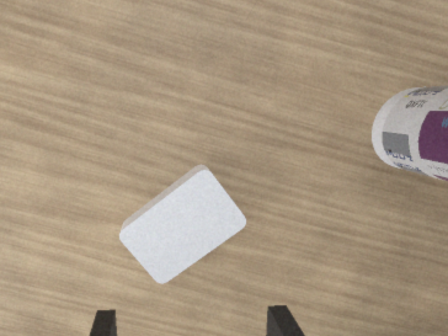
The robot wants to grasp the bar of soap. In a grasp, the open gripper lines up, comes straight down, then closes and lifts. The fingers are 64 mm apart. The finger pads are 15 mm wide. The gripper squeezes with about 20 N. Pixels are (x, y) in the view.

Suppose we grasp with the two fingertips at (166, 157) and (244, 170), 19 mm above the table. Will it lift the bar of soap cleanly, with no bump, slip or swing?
No
